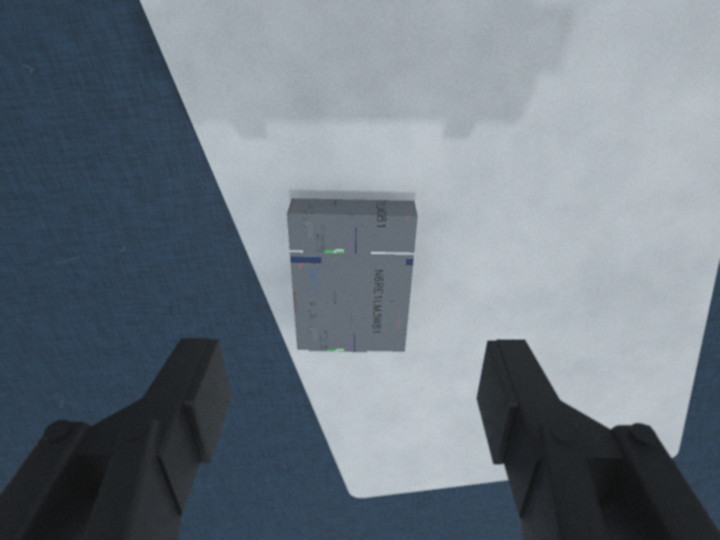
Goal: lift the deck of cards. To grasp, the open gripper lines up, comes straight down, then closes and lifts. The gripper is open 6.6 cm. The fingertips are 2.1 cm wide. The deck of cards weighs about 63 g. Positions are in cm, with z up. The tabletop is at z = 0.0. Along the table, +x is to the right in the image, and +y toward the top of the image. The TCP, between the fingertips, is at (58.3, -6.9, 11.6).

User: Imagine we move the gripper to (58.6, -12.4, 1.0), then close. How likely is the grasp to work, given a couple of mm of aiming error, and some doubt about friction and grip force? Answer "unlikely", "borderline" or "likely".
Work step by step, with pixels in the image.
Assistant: Open fingertips: (301, 298) and (429, 298)
Their height above the table: 1.0 cm
Way in: a finger hits the deck of cards at (300, 321).
Answer: unlikely

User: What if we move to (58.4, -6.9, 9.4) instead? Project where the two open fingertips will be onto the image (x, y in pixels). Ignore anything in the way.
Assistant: (250, 314) and (470, 314)

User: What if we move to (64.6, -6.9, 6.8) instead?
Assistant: (444, 269) and (636, 269)

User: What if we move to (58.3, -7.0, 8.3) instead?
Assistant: (253, 296) and (458, 296)

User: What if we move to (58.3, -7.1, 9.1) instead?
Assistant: (248, 315) and (462, 316)

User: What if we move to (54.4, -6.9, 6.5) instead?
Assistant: (152, 263) and (339, 263)
